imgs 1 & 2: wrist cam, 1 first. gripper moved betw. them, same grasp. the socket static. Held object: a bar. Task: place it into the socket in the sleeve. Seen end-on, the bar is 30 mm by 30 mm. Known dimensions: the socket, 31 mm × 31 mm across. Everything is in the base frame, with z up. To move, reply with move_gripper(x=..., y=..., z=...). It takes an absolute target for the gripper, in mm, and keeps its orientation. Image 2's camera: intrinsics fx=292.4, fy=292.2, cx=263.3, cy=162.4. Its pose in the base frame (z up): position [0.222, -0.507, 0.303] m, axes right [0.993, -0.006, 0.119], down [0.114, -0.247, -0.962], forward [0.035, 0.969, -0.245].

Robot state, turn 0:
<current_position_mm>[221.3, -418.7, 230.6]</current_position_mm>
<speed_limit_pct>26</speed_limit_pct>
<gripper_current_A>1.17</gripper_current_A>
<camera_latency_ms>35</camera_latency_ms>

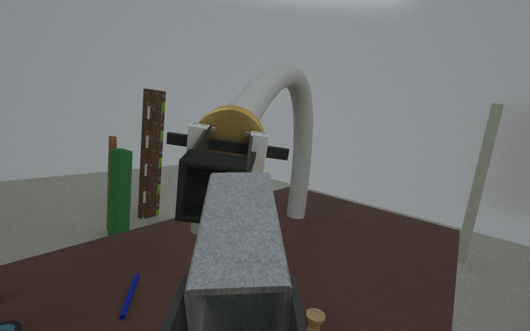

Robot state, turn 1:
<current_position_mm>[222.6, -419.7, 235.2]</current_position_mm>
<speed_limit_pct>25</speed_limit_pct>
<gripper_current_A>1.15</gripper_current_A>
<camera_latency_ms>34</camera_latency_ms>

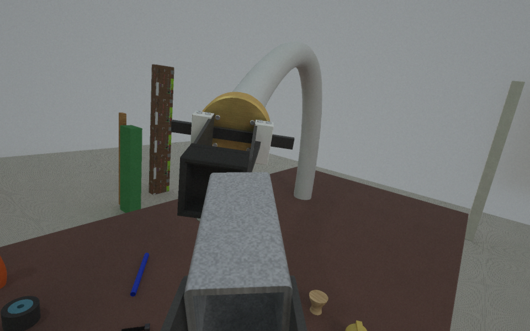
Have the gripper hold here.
move_gripper(x=222.6, y=-419.7, z=235.2)
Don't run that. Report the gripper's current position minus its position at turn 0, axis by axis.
[1.3, -1.0, 4.6]
